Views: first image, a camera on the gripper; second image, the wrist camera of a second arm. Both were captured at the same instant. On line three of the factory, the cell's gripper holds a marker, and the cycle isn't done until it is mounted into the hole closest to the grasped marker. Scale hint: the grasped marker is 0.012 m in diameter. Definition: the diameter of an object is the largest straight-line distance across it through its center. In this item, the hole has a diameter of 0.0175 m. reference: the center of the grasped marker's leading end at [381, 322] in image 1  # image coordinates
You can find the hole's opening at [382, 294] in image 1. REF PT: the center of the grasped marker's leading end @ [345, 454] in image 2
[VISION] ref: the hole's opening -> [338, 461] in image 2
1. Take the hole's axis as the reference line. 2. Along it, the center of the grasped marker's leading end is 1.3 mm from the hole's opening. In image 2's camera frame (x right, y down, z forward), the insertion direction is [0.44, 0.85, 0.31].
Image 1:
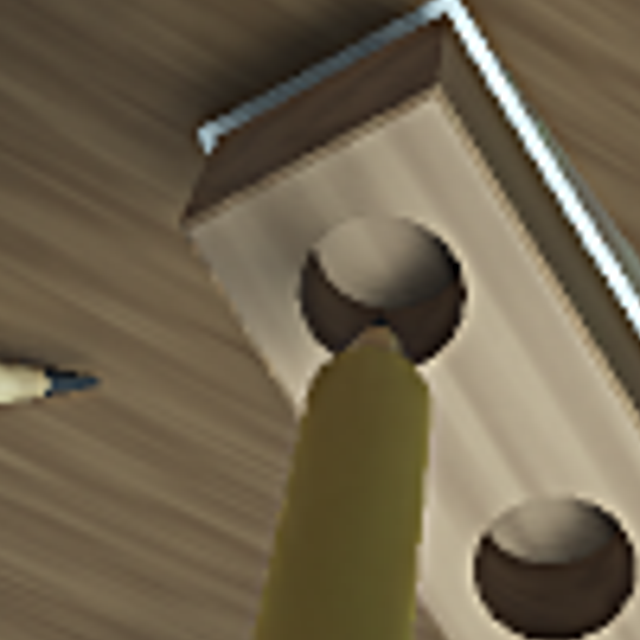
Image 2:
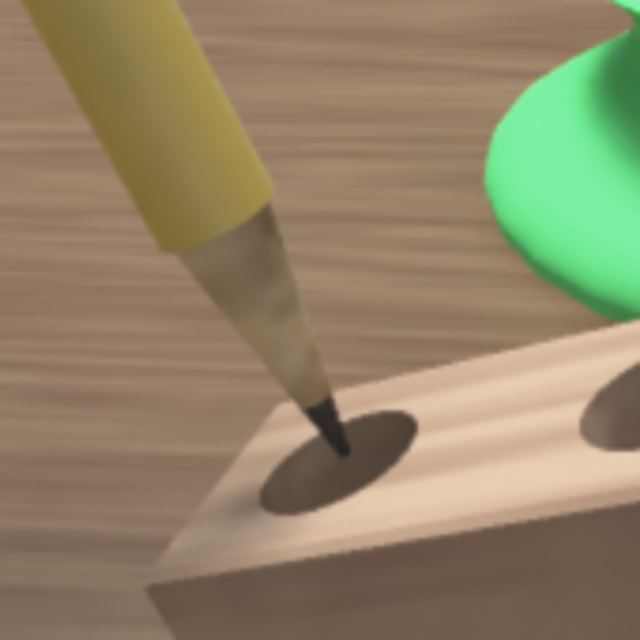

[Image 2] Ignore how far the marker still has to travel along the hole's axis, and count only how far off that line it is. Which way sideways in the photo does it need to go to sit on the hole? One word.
left

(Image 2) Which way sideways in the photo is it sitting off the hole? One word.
right

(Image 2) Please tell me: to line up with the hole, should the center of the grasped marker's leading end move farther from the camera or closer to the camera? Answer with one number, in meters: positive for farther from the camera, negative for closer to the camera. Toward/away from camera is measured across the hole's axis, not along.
0.0025

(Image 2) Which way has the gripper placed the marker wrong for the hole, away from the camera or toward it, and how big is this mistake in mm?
Toward the camera, 2.5 mm.

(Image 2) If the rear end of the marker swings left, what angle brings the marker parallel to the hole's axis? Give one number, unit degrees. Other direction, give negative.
0

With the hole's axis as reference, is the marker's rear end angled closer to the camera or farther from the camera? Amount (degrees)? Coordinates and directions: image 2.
0 degrees
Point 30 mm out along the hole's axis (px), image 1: [368, 386]
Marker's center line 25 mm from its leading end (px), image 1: [369, 400]
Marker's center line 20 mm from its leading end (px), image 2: [250, 280]
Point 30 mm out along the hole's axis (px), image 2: [195, 200]
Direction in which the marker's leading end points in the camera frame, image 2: [0.44, 0.85, 0.31]
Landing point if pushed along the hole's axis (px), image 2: [351, 465]
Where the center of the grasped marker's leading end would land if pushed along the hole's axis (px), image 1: [382, 318]
